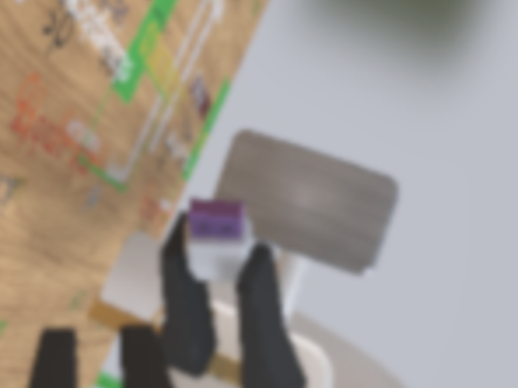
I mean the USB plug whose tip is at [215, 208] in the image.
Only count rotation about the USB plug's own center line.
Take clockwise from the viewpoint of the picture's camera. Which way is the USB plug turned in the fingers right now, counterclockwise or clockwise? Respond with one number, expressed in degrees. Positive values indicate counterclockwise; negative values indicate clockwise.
20
